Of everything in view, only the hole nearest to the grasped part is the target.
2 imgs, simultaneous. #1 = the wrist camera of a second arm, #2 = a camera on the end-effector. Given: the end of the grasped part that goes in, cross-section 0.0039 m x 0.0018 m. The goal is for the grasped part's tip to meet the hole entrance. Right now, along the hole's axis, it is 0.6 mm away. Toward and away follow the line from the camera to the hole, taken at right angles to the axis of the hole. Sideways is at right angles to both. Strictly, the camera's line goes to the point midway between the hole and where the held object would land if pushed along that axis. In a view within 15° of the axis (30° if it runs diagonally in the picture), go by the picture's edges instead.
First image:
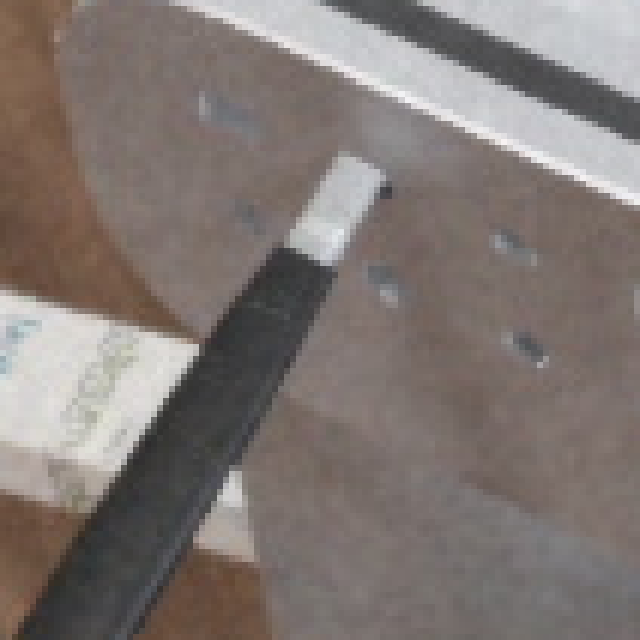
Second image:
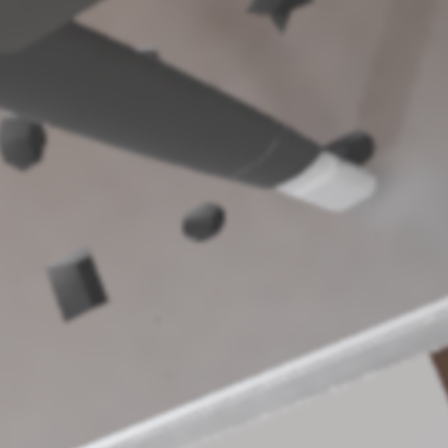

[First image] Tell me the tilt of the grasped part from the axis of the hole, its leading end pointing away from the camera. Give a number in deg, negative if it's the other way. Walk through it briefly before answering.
If it were straight, the grasped part would be seen about 62° from end-on
It's seen about 77° from end-on
Its rear end leans 77 - 62 = 15° away from the camera, so its leading end points towards the camera
Answer: -15

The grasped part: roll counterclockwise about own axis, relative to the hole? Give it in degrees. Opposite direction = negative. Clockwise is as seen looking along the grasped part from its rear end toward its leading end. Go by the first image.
4

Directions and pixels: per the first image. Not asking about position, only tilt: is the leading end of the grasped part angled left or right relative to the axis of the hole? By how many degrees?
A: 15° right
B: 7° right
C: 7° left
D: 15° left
C

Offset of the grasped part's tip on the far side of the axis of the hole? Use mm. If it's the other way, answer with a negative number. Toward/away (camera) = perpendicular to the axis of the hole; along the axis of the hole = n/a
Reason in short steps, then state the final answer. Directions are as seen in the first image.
The first image: leading end at (363, 165), hole at (367, 180)
The second image: leading end at (352, 191), hole at (346, 153)
Let g be the gap along the axis, d the offset away from the first image's camera, and s the offset to the right in the first image
s ≈ -0.9 mm
In the first image it looks -0.6 mm out along the axis: 0.88 g + 0.47 d = -0.6
In the second image it looks 2.5 mm across the axis (down is positive): -0.99 d - 0.15 s = 2.5
Solving: g = 0.6 mm, d = -2.4 mm
Answer: -2.4
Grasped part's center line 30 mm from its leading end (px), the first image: (129, 545)
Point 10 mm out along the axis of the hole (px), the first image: (285, 282)
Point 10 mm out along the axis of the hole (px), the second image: (273, 159)
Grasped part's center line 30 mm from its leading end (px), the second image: (55, 73)
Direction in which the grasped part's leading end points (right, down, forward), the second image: [0.68, 0.26, 0.69]
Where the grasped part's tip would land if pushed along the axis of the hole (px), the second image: (356, 191)
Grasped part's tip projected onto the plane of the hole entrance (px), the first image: (368, 159)

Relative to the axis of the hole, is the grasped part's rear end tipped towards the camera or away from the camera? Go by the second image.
Away

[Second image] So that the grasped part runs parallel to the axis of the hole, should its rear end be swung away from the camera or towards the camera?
Towards
